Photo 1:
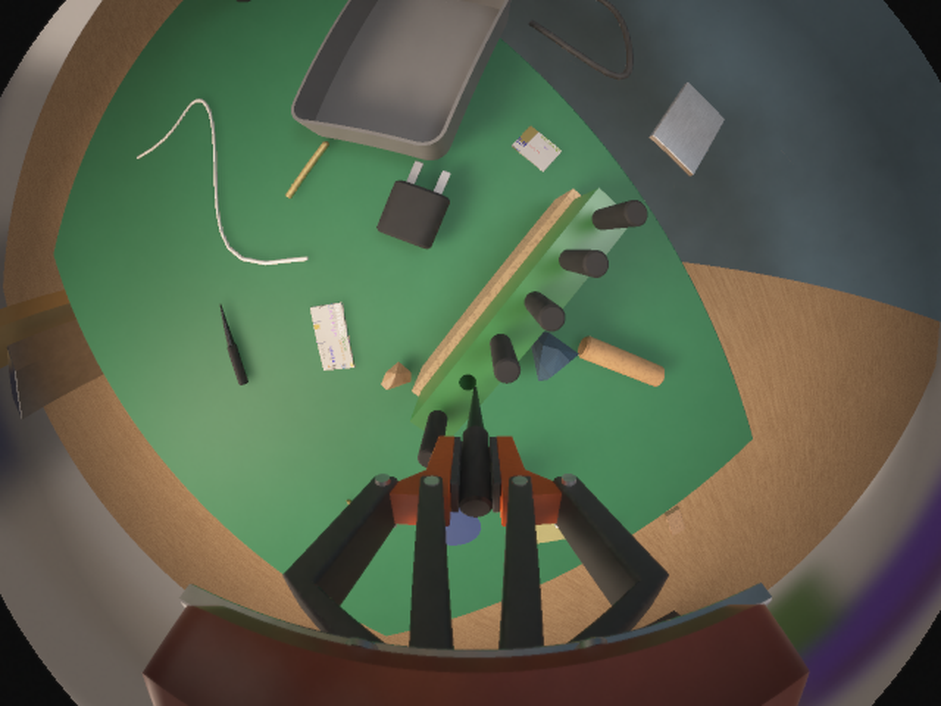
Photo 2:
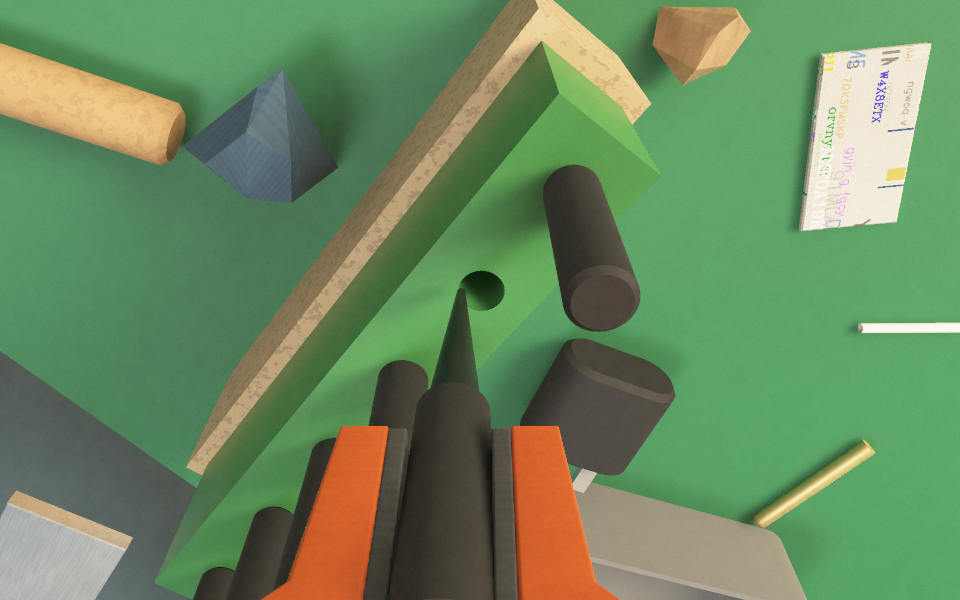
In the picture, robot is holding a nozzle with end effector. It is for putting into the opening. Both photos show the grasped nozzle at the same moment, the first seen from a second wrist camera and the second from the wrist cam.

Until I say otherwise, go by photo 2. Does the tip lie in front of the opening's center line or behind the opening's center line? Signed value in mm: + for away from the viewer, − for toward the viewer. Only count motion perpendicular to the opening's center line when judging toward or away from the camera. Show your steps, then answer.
Photo 2: tip at (461, 291), opening at (481, 291)
Photo 1: tip at (475, 387), opening at (467, 382)
Let g be the gap along the axis, d the offset away from photo 2's camera, and s the offset to the right in photo 2
s ≈ -4.1 mm
In photo 2 it looks 0.1 mm out along the axis: 0.5 g + 0.86 d + 0.02 s = 0.1
In photo 1 it looks 2.5 mm out along the axis: 0.39 g - 0.92 d + 0.03 s = 2.5
Solving: g = 3.0 mm, d = -1.6 mm
So: -1.6

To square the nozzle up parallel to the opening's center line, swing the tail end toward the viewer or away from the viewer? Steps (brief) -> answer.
If it were straight, the nozzle would be seen about 30° from end-on
It's seen about 25° from end-on
Its tail end leans 30 - 25 = 5° toward the viewer, so its tip points away from the viewer
So: away

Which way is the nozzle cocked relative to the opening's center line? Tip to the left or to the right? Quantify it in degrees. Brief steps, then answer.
Tip at (461, 291)
50 mm back along its center line: (451, 444)
If it were straight, that would be at (453, 470)
The difference has a component of 2.2 px to the left
At about 7.15 px/mm, that's 2.2 / 7.15 = 0.3 mm
Its tail end leans asin(0.3 / 50) = 0° that way
So: 0°
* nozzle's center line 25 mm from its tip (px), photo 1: (475, 413)
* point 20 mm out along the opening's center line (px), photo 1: (466, 398)
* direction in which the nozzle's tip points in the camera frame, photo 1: [0.00, -0.37, 0.93]
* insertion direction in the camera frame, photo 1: [0.00, -0.29, 0.96]
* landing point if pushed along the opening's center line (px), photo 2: (461, 284)
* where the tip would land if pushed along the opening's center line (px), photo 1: (475, 385)
